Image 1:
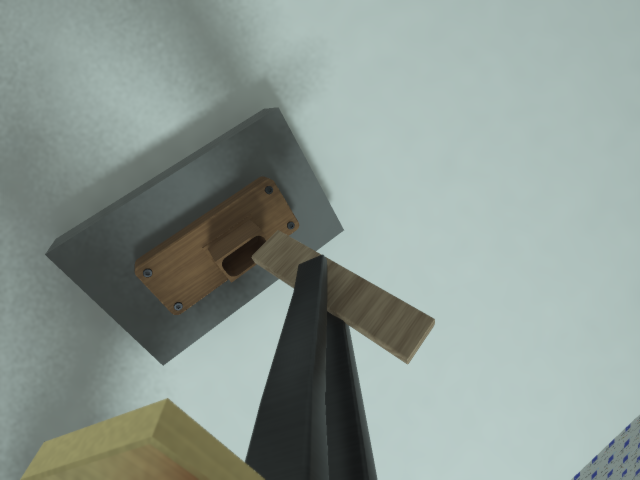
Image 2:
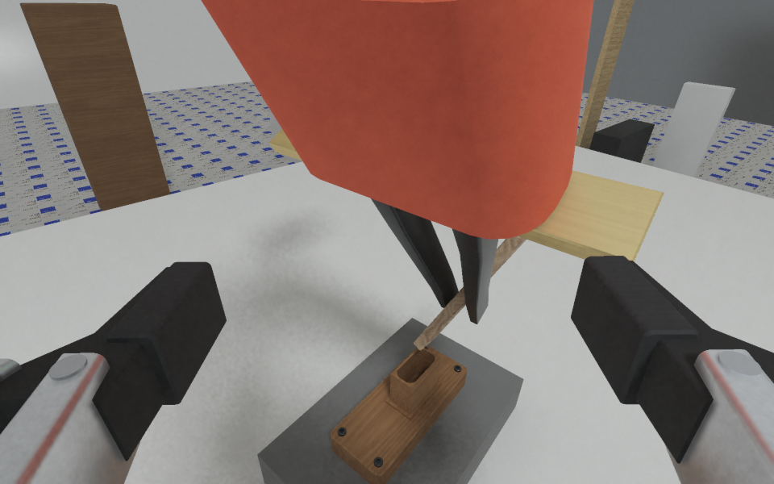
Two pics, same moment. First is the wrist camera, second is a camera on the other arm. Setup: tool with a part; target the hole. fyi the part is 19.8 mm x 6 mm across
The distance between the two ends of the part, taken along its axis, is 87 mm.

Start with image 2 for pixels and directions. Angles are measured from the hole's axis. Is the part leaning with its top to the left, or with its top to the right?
Top to the right
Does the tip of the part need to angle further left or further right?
Further right
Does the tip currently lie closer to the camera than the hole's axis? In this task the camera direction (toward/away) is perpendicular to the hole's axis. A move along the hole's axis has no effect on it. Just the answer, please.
no
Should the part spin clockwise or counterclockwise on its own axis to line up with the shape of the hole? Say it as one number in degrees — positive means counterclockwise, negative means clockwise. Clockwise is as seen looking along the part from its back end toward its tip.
-1
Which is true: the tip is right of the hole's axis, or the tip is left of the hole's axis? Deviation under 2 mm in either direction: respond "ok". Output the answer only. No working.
right
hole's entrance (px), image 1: [246, 256]
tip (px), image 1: [266, 246]
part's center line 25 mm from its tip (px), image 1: [302, 268]
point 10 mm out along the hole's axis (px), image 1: [251, 262]
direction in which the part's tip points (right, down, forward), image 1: [-0.75, -0.41, 0.52]
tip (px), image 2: [424, 340]
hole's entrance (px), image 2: [416, 365]
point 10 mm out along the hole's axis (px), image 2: [417, 353]
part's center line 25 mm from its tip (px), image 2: [449, 313]
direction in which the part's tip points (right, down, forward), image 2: [-0.48, 0.71, 0.51]
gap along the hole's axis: 10.2 mm
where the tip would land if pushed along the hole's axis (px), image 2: [423, 352]
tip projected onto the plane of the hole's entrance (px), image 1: [260, 240]
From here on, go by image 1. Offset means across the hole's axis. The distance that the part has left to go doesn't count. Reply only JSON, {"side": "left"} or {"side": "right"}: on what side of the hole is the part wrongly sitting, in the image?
{"side": "right"}
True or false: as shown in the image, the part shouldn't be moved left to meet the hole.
False
